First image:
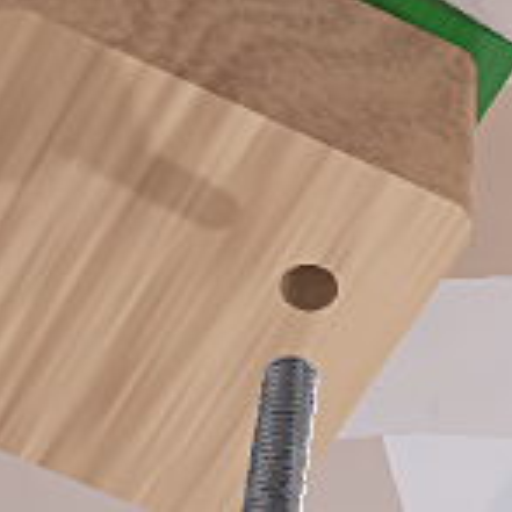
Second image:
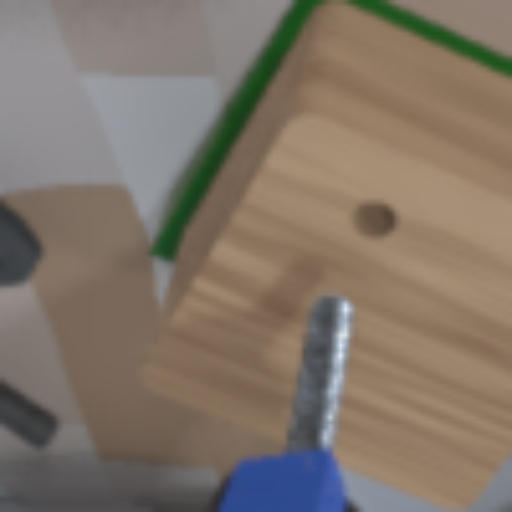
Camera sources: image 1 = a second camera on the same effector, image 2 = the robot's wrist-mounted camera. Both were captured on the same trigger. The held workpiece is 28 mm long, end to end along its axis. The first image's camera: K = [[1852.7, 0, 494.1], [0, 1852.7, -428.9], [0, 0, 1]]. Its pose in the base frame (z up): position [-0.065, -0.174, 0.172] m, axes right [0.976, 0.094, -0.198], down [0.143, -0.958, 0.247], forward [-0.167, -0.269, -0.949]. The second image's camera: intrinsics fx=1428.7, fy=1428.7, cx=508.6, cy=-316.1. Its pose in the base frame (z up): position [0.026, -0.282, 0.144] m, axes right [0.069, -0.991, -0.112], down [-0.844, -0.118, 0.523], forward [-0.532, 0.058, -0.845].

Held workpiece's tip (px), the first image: (290, 375)
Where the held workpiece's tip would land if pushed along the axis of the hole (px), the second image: (346, 219)
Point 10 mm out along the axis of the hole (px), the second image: (364, 295)
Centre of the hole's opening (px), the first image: (309, 287)
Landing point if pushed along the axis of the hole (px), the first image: (307, 258)
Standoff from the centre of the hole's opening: 12 mm
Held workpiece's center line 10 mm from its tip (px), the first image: (273, 491)
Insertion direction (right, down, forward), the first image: [0.01, -0.35, 0.94]
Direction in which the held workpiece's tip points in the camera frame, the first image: [0.01, -0.35, 0.94]
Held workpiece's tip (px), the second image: (331, 309)
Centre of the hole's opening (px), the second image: (374, 219)
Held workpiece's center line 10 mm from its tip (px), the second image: (317, 399)
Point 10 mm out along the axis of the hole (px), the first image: (294, 387)
